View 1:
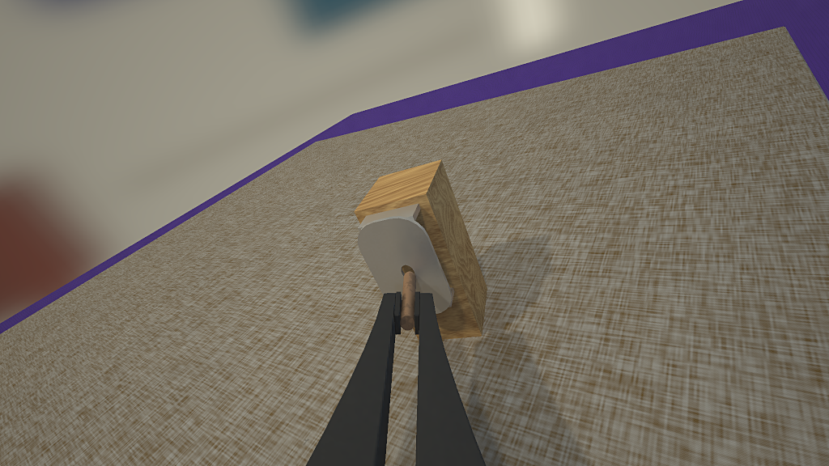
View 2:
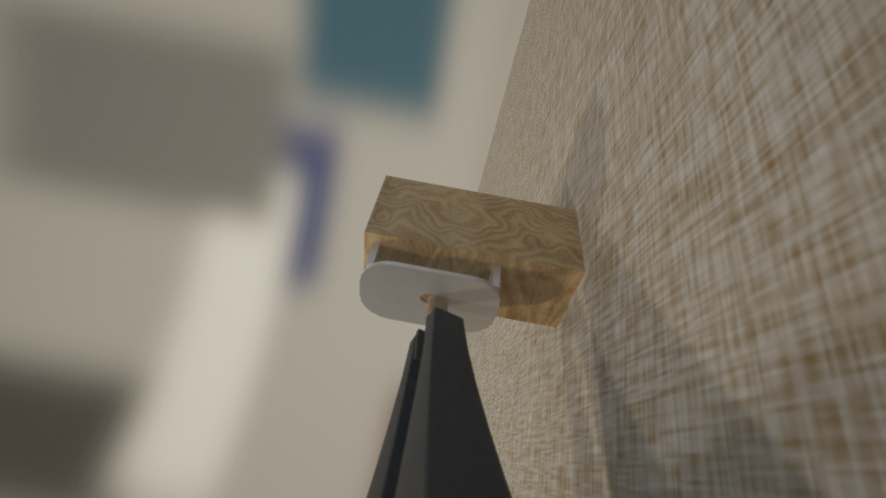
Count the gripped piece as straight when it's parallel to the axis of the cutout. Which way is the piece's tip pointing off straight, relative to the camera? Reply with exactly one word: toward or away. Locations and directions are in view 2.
away
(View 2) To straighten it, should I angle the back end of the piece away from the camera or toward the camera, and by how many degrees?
Away from the camera, 11 degrees
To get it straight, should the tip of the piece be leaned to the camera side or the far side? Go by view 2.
Lean it 11° to the camera side.
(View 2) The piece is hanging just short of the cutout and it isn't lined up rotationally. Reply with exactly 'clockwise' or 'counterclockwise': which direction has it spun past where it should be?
clockwise
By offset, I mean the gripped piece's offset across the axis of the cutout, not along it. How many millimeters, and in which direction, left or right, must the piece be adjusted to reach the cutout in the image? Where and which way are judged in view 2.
3.1 mm, left
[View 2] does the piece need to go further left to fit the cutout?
yes
